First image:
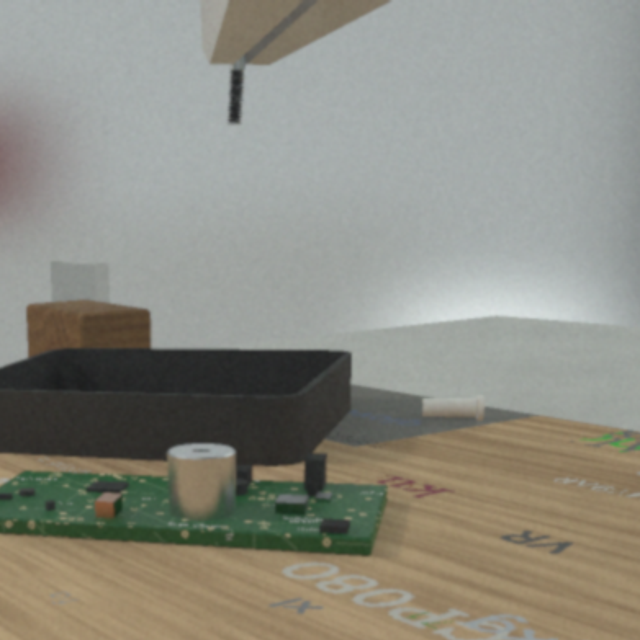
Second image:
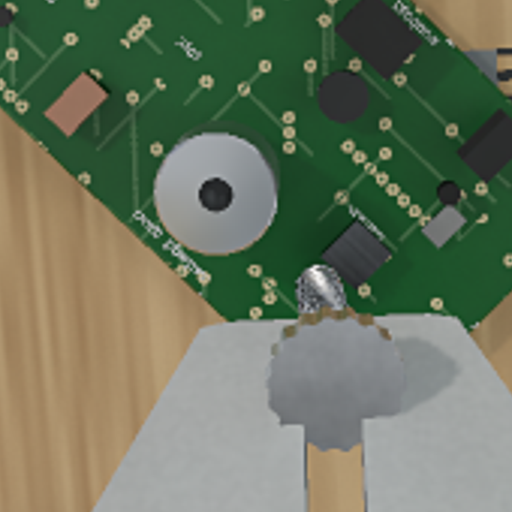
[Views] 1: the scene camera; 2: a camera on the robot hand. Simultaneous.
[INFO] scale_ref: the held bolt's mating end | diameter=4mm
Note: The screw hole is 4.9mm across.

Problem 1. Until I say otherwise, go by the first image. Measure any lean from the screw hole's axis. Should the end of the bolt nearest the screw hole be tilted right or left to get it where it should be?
right
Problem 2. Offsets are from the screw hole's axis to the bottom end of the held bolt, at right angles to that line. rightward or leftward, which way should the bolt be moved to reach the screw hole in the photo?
leftward
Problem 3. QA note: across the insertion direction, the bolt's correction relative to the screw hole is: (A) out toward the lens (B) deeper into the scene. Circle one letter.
A
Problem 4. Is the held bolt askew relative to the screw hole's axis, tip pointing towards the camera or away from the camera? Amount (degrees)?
Away, 0.3 degrees
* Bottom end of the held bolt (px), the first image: (234, 124)
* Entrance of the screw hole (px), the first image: (201, 450)
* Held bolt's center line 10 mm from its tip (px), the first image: (236, 83)
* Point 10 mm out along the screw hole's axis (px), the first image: (201, 413)
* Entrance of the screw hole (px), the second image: (215, 195)
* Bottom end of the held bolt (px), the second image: (318, 287)
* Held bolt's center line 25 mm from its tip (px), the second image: (336, 384)
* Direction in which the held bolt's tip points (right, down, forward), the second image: [-0.04, -0.19, 0.98]
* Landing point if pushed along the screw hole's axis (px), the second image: (316, 153)
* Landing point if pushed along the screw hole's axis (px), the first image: (234, 440)
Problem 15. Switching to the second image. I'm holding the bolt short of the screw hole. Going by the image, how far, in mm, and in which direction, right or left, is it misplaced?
14 mm, right
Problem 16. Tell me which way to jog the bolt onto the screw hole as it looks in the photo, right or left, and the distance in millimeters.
Left, 14 millimeters
